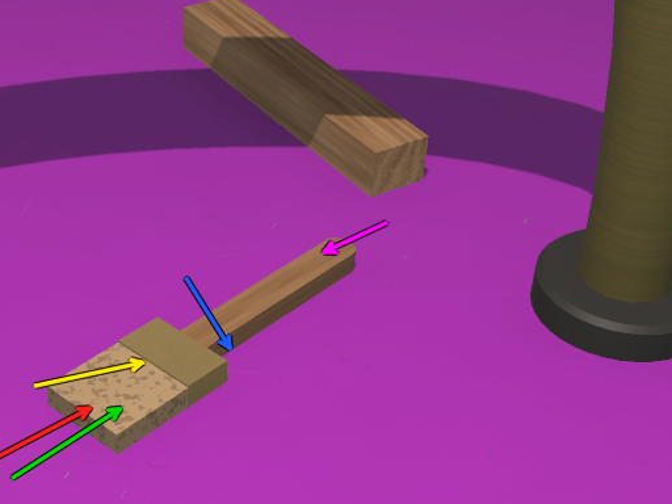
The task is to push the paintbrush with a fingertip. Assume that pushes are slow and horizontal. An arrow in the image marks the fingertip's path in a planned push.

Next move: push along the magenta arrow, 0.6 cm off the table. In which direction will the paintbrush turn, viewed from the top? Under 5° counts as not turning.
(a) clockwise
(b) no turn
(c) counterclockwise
b
